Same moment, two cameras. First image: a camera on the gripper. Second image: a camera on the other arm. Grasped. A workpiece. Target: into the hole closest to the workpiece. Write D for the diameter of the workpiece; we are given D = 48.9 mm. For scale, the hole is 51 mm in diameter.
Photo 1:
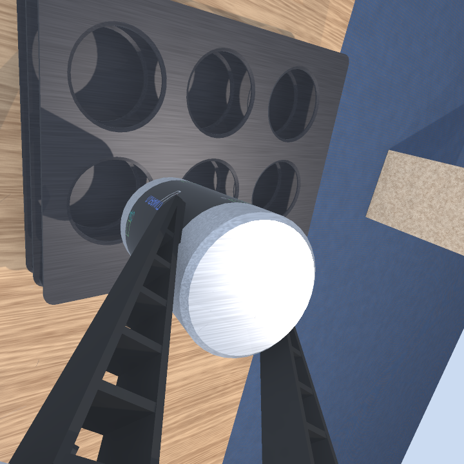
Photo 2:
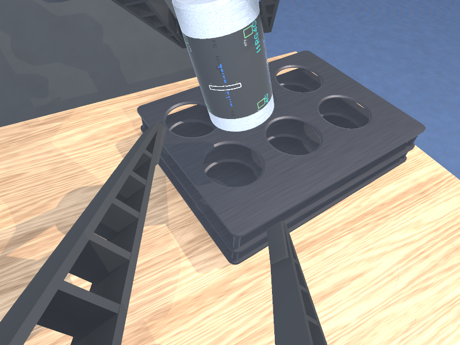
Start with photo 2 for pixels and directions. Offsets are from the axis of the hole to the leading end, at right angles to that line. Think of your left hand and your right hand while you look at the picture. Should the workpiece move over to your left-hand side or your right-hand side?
It should move over to the left-hand side.
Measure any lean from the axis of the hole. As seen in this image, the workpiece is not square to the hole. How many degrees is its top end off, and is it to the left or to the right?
15 degrees, to the left
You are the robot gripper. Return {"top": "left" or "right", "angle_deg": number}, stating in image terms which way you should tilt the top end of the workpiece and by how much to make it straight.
{"top": "right", "angle_deg": 15}
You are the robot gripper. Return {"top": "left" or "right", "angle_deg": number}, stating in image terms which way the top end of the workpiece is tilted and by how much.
{"top": "left", "angle_deg": 15}
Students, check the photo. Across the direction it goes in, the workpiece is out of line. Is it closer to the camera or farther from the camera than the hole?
Farther
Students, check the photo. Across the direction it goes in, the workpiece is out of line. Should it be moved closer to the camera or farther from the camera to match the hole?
Closer
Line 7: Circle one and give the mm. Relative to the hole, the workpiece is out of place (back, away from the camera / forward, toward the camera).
Back, away from the camera, 8.0 mm
